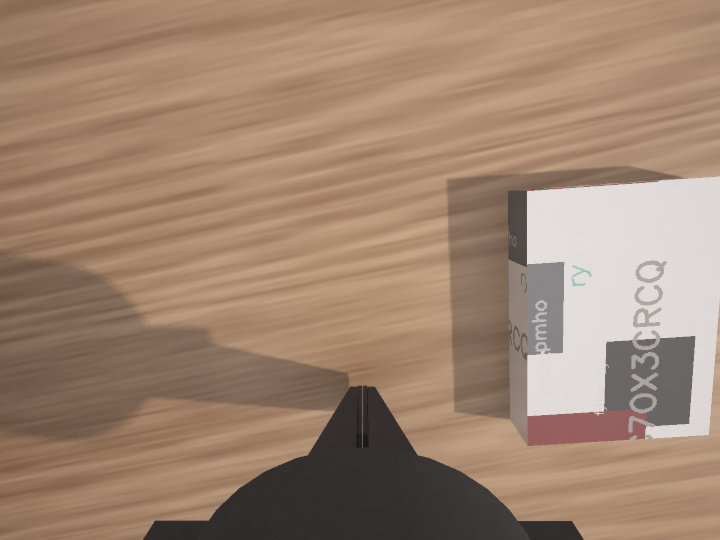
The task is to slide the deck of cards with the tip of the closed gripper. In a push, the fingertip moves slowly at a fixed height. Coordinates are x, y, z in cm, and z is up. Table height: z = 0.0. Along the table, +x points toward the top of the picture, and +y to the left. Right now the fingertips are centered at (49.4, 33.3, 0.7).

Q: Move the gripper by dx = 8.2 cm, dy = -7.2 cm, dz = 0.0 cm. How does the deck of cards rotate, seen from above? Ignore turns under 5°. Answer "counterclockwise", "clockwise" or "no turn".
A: clockwise

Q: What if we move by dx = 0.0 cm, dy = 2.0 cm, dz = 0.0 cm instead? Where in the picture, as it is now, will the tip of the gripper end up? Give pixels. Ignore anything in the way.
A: (309, 404)
